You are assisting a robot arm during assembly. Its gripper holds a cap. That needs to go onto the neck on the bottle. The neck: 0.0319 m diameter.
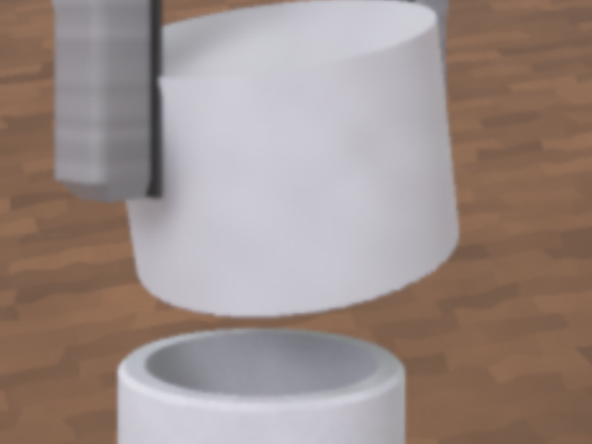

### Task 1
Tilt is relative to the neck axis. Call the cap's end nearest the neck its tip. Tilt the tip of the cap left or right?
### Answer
Left
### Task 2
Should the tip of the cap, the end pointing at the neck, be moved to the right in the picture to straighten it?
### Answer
No
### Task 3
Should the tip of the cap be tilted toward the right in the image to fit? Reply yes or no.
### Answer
no
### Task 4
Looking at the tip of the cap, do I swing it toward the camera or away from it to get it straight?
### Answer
Toward
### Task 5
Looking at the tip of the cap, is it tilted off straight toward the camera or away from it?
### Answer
Away
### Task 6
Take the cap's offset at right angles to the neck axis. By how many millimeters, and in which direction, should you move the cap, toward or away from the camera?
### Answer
2.3 mm toward the camera
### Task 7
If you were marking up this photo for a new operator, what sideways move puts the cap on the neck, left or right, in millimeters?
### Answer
Left, 4.1 mm
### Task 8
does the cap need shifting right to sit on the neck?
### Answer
no
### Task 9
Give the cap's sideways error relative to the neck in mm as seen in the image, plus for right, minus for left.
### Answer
+4.1 mm
